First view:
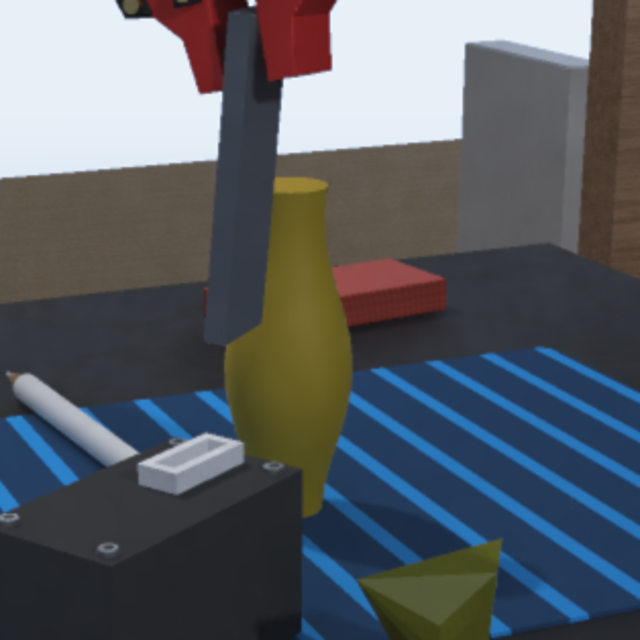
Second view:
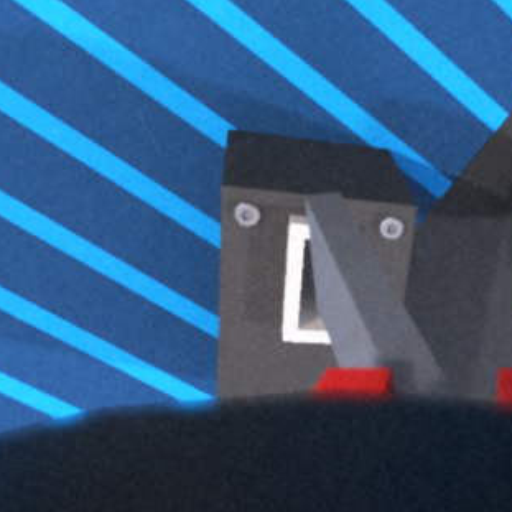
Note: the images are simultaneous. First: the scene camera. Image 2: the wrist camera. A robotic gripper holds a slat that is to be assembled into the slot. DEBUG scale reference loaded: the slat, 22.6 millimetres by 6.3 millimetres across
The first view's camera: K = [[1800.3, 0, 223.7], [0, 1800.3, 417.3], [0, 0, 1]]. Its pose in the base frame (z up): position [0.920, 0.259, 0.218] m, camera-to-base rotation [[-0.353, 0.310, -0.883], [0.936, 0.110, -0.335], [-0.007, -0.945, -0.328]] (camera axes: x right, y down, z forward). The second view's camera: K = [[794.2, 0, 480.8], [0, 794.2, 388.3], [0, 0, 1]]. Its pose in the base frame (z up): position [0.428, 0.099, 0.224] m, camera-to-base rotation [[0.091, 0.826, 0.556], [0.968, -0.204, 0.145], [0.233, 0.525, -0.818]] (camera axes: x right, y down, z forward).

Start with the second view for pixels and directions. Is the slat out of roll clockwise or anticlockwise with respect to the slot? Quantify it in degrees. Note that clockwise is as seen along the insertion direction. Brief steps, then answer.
Across its tip, its midline runs from (310,253) to (344,249)
Matched to the slot, that would run from (310,250) to (344,252)
So it's rolled about 10° anticlockwise
Final answer: anticlockwise, 10°

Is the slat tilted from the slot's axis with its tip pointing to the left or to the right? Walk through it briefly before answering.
Tip at (327,251)
30 mm back along its center line: (361,324)
If it were straight, that would be at (341,324)
The difference has a component of 18.9 px to the right
At about 6.38 px/mm, that's 18.9 / 6.38 = 3.0 mm
Its back end leans asin(3.0 / 30) = 6° that way, so its tip points to the left
Final answer: left

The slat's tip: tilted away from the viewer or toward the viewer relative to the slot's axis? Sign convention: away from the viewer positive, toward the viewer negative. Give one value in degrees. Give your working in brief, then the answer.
If it were straight, the slat would be seen about 23° from end-on
It's seen about 25° from end-on
Its back end leans 25 - 23 = 2° away from the viewer, so its tip points toward the viewer
Final answer: -2

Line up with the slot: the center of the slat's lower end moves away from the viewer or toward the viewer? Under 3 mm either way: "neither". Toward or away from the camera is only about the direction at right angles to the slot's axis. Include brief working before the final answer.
The second view: tip at (327,251), slot at (315,286)
The first view: tip at (233,332), slot at (191,452)
Let g be the gap along the axis, d the offset away from the second view's camera, and s the offset to the right in the second view
s ≈ 3.7 mm
In the second view it looks -6.3 mm out along the axis: 0.42 g + 0.91 d - 0.02 s = -6.3
In the first view it looks 31.9 mm out along the axis: 0.94 g - 0.31 d - 0.14 s = 31.9
Solving: g = 28.0 mm, d = -19.8 mm
Final answer: away
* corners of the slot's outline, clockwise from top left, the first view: (153,462), (207,438), (227,443), (174,468)
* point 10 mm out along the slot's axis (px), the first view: (190,417)
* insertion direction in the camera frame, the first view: [0.01, 0.94, 0.33]
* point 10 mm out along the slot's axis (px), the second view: (318,305)
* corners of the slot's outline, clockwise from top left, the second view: (303,238), (334,240), (325,331), (296,330)
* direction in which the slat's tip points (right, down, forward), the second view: [-0.33, -0.52, 0.79]
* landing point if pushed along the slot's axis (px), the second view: (318,202)
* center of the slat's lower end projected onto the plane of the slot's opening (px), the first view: (233,431)

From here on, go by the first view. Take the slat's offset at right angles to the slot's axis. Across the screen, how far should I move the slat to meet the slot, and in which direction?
11.4 mm to the left

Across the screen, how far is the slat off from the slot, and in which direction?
11.4 mm to the right
